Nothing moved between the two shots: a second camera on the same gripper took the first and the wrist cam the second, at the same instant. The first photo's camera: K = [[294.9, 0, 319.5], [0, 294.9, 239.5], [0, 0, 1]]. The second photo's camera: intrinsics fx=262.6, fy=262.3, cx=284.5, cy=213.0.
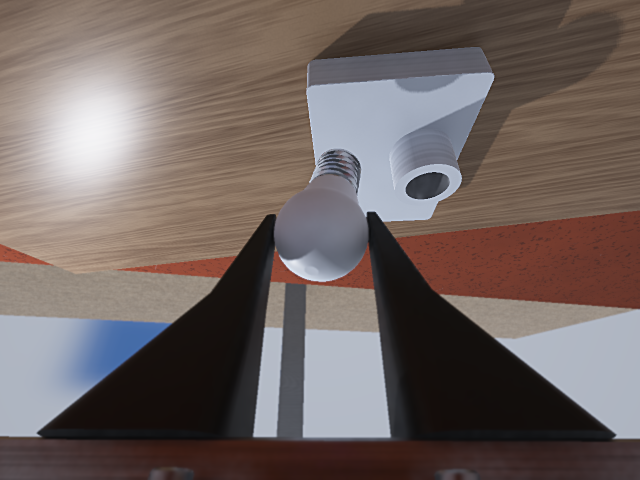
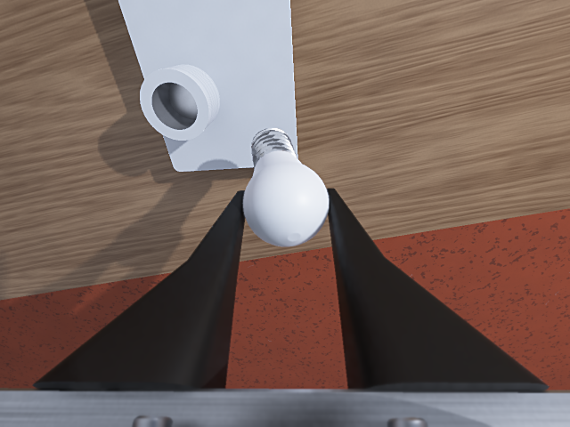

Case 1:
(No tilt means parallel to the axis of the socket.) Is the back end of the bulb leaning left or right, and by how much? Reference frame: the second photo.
Right, 11.1°
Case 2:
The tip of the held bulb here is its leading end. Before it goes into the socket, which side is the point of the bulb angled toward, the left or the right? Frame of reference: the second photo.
It's angled toward the left.
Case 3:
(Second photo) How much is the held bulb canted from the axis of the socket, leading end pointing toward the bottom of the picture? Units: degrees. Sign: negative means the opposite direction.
-13.4
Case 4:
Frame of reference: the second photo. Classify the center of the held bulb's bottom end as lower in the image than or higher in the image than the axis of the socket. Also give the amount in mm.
Lower, 14 mm
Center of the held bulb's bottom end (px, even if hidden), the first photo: [339, 167]
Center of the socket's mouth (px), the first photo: [427, 186]
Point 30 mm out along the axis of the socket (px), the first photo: [441, 250]
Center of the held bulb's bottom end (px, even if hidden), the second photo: [271, 145]
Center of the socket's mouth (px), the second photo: [174, 107]
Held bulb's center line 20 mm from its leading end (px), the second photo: [278, 175]
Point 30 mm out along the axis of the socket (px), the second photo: [137, 129]
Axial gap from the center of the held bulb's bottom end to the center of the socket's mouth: 2 mm
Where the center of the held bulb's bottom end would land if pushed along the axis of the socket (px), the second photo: [271, 143]
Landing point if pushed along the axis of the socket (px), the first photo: [338, 162]
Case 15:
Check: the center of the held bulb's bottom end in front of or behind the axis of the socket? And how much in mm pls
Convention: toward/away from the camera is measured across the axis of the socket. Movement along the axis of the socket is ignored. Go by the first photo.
In front, 24 mm
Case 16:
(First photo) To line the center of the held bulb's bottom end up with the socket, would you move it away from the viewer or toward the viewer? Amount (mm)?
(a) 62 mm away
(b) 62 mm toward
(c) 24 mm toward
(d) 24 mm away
d
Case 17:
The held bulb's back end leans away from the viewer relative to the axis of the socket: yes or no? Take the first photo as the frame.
No
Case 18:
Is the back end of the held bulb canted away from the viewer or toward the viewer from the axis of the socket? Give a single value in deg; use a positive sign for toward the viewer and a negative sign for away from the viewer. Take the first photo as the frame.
16.1
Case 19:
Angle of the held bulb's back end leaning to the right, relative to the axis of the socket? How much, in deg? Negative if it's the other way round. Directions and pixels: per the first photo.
-7.0
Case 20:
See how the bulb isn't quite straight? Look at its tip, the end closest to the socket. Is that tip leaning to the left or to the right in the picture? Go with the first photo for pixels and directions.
Right
